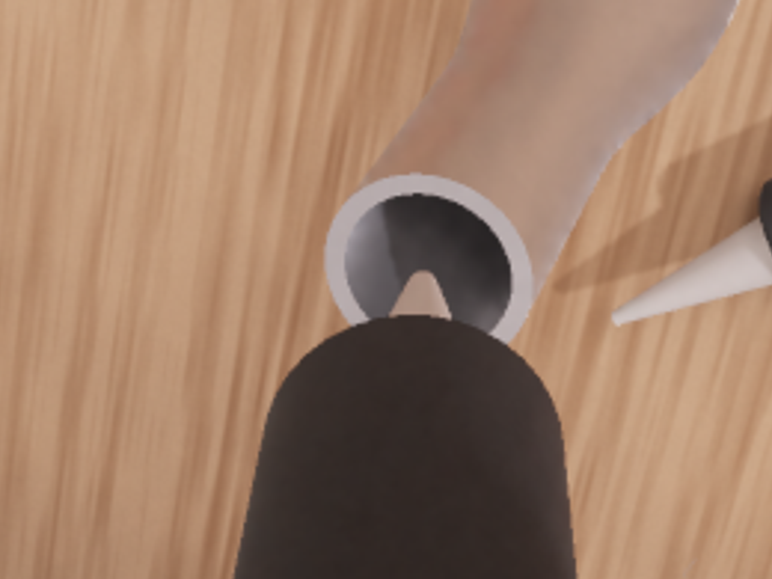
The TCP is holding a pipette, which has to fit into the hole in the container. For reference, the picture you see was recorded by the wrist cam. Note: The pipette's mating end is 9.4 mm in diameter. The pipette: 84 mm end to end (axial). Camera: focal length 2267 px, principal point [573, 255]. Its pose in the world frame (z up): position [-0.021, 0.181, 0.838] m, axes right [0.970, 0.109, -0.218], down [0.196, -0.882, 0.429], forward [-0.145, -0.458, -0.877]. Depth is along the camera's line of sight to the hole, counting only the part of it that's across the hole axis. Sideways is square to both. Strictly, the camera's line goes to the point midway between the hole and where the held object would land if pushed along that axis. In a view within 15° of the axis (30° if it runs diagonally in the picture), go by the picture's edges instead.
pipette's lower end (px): [422, 284]
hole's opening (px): [427, 273]
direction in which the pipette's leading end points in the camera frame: [-0.04, -0.33, 0.94]
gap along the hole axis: 10.2 mm
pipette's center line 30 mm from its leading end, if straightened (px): [267, 531]
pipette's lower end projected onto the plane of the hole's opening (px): [463, 219]
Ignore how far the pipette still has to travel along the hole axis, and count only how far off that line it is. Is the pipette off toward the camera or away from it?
toward
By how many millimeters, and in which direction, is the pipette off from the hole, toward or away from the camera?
5.2 mm toward the camera
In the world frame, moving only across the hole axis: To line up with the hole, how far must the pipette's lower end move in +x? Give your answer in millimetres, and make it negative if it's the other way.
-2.2
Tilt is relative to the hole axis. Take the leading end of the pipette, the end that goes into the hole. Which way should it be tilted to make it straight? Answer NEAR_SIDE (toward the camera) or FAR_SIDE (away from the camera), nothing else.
NEAR_SIDE
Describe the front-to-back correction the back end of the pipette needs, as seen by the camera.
Leaning away from the camera
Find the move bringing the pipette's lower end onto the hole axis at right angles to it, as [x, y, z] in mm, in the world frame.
[-2.2, -4.7, 0.0]
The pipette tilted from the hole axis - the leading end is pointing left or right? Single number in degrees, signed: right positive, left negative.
-10
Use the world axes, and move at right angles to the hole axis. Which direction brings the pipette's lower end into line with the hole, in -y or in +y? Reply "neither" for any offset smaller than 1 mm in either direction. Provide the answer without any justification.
-y
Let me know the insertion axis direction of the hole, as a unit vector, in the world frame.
[0.00, 0.00, -1.00]
